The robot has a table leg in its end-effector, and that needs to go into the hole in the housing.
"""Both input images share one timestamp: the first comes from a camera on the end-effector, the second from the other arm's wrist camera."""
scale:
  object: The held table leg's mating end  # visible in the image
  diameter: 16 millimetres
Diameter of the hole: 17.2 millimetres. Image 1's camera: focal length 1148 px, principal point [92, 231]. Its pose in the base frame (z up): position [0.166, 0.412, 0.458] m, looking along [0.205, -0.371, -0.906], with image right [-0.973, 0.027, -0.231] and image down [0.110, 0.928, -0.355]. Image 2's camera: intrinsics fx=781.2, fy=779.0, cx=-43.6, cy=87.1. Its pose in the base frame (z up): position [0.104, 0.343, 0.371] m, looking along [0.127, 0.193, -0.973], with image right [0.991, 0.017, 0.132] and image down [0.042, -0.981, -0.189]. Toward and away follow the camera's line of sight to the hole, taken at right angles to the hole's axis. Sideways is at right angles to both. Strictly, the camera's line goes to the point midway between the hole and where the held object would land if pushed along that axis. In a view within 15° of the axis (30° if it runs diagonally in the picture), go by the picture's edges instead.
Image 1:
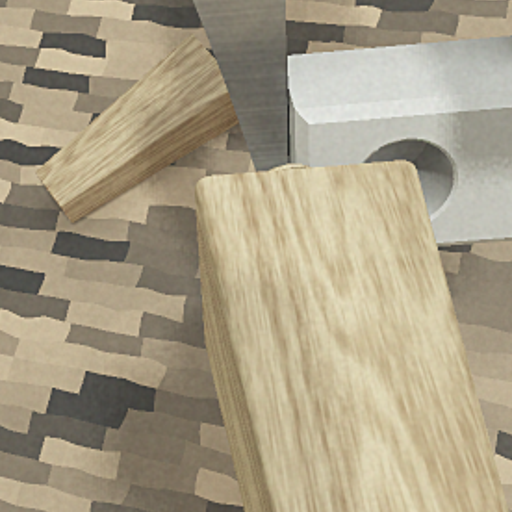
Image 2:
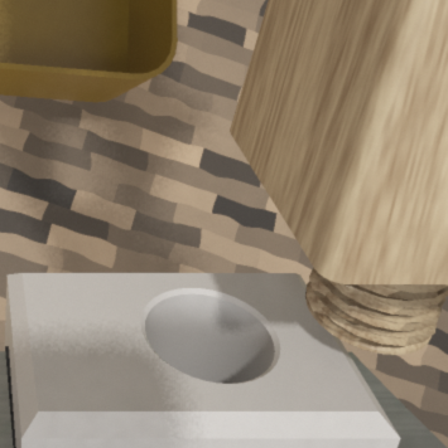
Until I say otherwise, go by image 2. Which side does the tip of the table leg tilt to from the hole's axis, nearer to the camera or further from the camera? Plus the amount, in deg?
Further, 1 degree

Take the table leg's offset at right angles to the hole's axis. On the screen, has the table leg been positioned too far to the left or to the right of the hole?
It has been positioned too far to the right.

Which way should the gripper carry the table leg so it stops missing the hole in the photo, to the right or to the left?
It should carry it to the left.
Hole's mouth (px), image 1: [405, 185]
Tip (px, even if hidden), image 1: [291, 202]
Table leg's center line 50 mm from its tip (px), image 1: [335, 379]
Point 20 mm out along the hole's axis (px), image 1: [430, 245]
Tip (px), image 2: [366, 314]
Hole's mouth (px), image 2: [209, 332]
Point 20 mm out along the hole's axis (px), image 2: [231, 211]
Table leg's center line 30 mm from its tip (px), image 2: [426, 119]
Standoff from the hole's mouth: 4 mm
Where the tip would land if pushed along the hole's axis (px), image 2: [359, 335]
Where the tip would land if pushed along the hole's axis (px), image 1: [288, 191]

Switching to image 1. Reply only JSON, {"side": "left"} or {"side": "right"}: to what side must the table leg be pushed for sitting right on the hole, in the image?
{"side": "right"}

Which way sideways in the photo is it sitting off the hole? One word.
left
